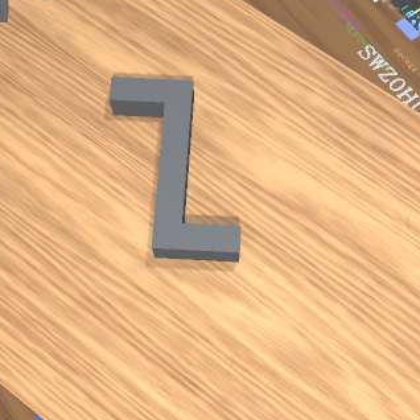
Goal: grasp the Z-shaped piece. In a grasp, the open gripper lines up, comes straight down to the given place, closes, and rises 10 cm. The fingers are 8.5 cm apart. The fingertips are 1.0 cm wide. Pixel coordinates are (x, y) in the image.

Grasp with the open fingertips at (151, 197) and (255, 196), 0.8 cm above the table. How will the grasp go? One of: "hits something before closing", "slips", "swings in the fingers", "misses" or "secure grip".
secure grip
